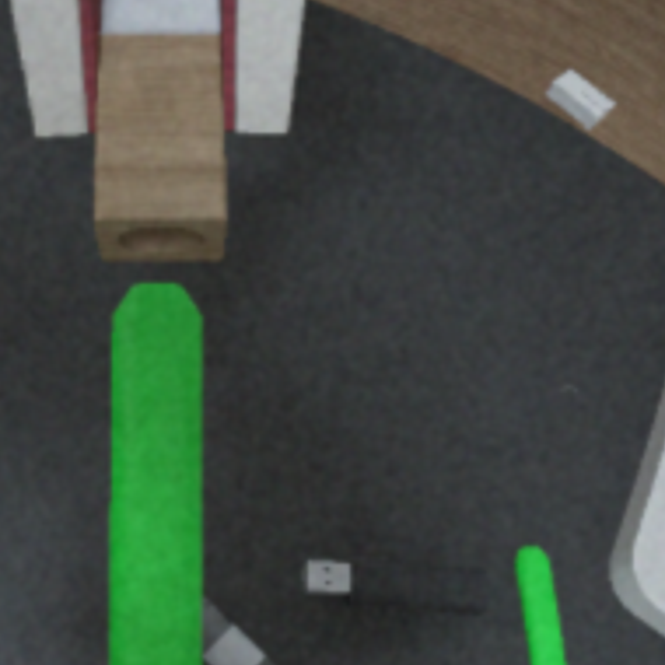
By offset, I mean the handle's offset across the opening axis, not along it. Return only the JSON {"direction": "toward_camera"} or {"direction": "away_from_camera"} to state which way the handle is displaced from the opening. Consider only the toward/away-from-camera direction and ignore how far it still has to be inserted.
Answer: {"direction": "toward_camera"}
